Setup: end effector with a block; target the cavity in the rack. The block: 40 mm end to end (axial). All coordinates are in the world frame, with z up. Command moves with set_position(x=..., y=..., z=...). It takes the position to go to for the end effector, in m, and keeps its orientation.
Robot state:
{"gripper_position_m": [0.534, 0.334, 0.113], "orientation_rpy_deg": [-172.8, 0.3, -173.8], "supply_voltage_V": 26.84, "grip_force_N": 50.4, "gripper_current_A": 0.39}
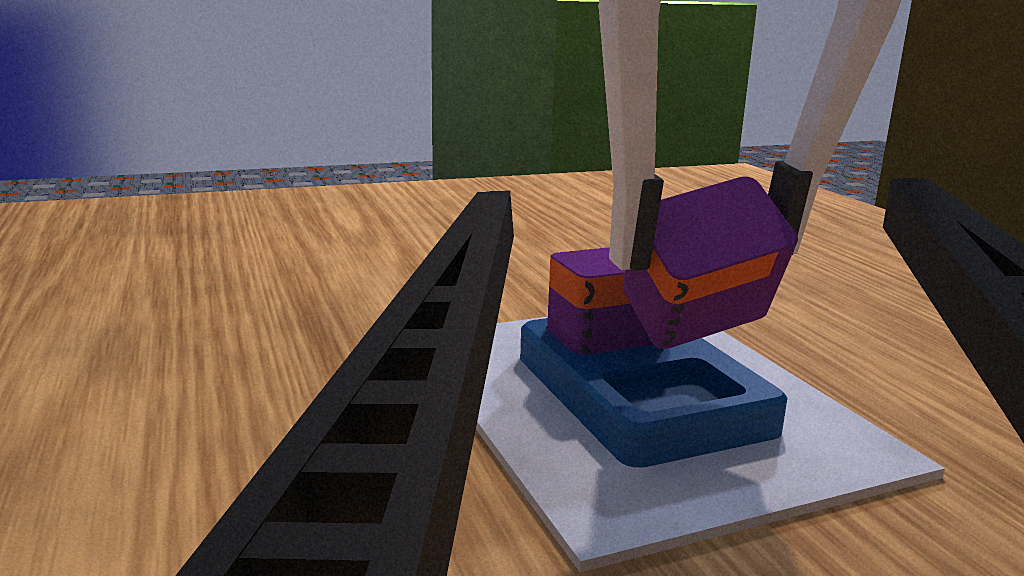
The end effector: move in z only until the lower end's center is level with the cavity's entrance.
set_position(x=0.534, y=0.334, z=0.082)
